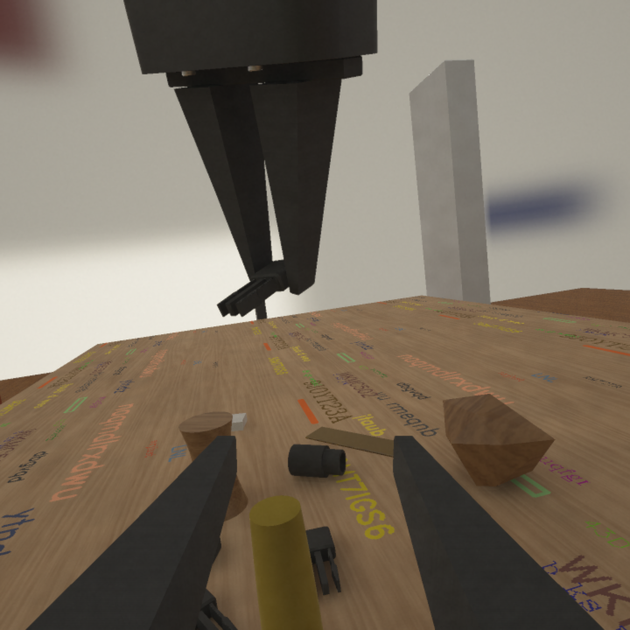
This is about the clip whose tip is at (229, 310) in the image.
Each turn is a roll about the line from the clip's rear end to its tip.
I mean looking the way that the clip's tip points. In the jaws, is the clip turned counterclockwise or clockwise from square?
clockwise
